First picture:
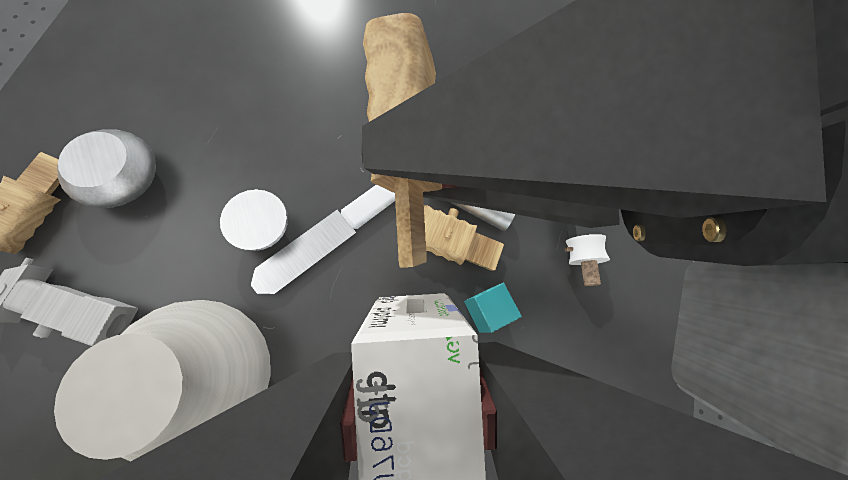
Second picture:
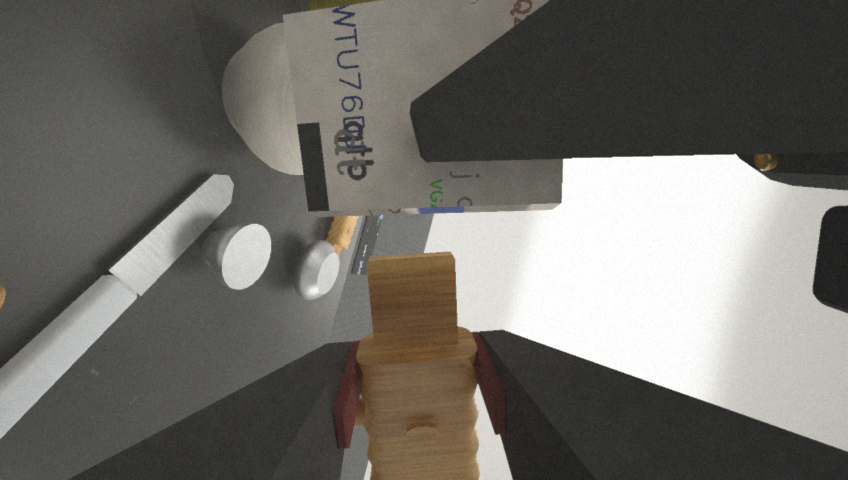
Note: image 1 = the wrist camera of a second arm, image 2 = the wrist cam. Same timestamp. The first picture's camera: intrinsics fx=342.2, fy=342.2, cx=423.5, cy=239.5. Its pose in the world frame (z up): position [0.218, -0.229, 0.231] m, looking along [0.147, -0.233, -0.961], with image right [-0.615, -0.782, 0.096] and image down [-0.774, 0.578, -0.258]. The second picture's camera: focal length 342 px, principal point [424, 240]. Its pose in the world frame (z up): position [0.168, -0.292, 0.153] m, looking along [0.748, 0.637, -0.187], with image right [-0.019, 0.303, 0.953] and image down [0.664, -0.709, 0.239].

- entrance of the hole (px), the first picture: [415, 305]
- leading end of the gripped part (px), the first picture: [414, 264]
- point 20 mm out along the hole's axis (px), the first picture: [411, 232]
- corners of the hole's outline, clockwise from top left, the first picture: [407, 299], [423, 298], [427, 312], [406, 313]
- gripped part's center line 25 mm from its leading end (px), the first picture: [409, 175]
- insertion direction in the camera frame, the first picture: [0.06, 1.00, -0.01]
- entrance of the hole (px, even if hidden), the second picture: [415, 207]
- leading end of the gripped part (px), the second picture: [410, 255]
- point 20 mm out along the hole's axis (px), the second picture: [420, 292]
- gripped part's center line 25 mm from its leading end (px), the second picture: [417, 354]
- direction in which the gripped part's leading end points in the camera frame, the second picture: [-0.06, -0.97, -0.22]
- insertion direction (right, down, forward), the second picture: [-0.06, -0.97, -0.22]
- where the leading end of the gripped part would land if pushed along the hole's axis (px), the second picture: [407, 207]
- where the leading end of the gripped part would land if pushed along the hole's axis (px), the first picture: [416, 303]

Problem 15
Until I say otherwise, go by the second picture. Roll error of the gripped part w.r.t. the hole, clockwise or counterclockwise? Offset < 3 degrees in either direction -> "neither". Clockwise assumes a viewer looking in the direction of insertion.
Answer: clockwise

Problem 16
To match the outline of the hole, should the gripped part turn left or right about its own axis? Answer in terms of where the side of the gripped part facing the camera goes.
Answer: left

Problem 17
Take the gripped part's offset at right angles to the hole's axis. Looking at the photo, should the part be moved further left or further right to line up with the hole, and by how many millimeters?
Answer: Further right, 1.8 mm

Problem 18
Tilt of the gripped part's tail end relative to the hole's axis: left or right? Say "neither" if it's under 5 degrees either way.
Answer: neither

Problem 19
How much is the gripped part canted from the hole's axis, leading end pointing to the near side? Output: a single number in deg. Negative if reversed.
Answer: 0
